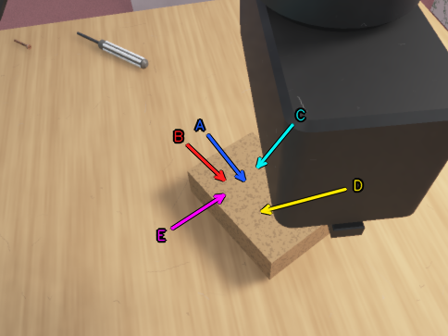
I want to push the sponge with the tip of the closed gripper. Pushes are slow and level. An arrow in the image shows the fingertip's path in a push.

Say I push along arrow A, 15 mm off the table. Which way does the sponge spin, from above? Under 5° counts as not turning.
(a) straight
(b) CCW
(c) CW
a
